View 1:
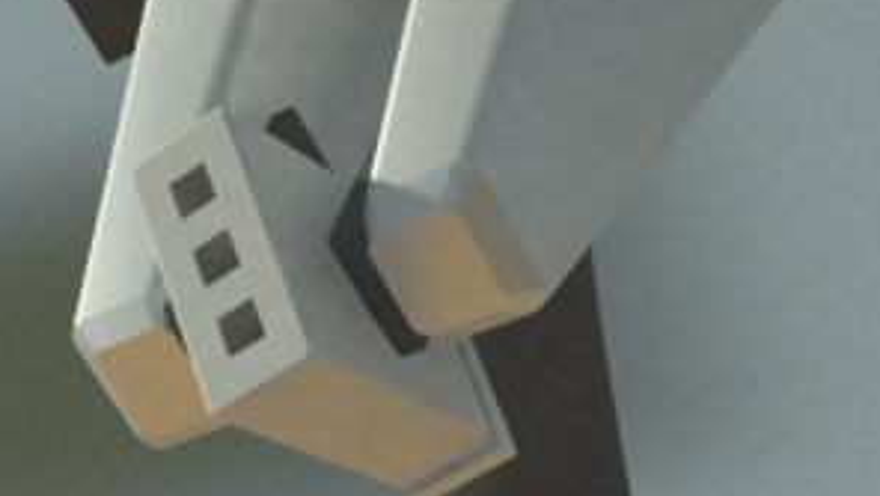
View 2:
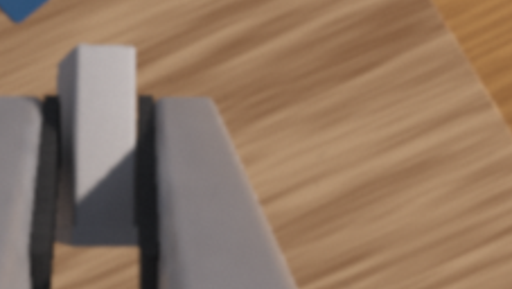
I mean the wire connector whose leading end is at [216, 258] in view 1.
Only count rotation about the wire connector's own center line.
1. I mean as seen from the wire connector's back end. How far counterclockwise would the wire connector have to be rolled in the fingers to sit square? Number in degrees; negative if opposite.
10.7

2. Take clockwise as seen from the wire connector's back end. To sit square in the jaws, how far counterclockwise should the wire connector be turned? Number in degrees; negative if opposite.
10.7

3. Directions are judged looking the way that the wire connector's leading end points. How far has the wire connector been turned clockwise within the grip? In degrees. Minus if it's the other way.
10.7
